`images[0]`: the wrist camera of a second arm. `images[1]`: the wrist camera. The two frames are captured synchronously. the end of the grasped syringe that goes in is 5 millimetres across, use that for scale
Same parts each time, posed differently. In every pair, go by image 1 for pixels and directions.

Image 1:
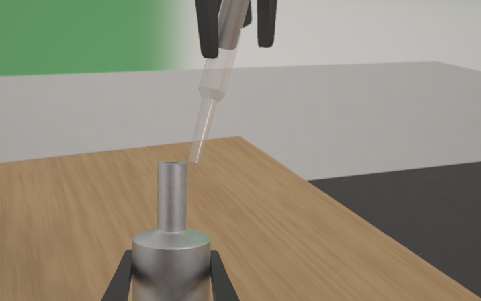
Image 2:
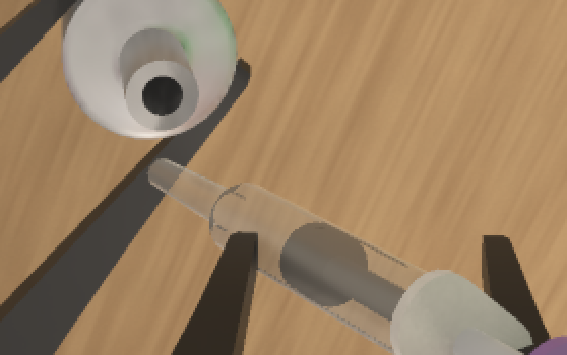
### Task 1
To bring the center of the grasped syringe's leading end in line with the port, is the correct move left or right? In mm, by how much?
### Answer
left, 7.1 mm

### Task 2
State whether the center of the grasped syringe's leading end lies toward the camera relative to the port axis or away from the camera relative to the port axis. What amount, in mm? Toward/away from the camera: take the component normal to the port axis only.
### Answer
toward, 8.3 mm

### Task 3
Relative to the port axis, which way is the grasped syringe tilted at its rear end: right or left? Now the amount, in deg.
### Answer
right, 14 deg

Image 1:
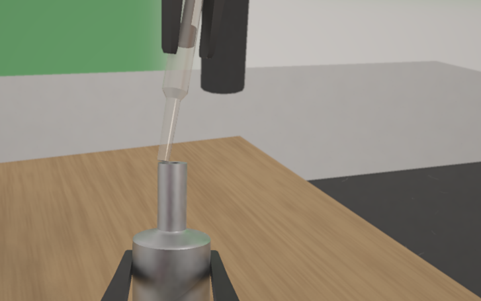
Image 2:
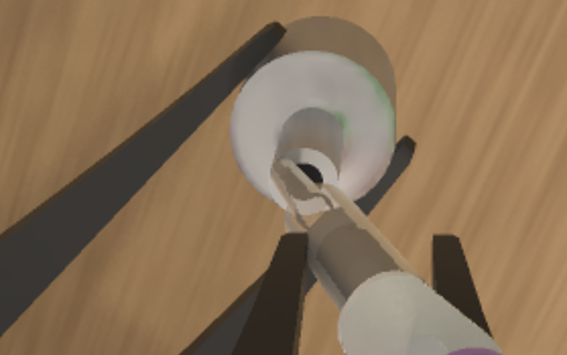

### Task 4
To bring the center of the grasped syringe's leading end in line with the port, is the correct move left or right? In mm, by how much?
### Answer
right, 3.2 mm

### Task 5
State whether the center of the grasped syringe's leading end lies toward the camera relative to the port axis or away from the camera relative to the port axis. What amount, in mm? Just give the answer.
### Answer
toward, 0.6 mm

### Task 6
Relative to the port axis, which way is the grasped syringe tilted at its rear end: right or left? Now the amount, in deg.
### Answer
right, 9 deg

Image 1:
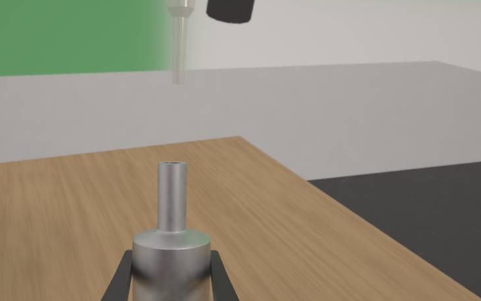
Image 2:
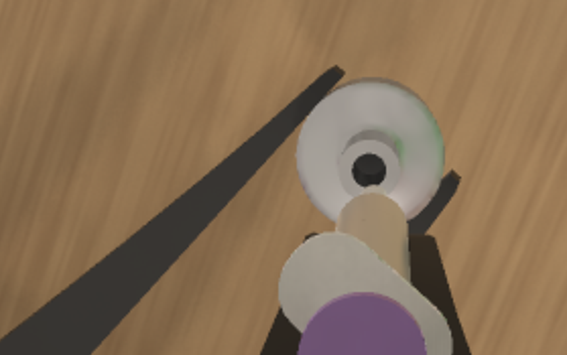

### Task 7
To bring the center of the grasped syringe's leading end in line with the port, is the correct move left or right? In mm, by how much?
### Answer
left, 1.7 mm

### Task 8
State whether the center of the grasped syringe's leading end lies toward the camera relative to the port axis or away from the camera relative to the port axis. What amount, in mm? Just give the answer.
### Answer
toward, 0.4 mm

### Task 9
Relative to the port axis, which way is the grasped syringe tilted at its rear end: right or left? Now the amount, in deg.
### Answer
right, 1 deg

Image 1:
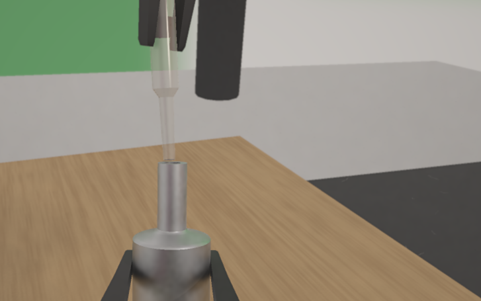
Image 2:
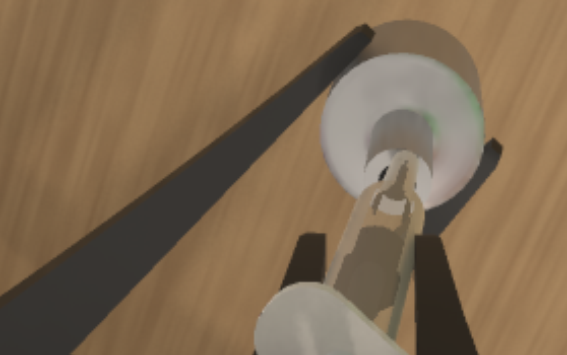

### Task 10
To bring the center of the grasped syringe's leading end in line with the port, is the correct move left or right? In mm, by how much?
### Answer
right, 1.1 mm

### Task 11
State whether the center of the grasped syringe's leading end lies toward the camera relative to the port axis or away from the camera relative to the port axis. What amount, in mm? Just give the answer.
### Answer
away, 3.0 mm

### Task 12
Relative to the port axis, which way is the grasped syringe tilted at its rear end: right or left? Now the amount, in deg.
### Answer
left, 3 deg
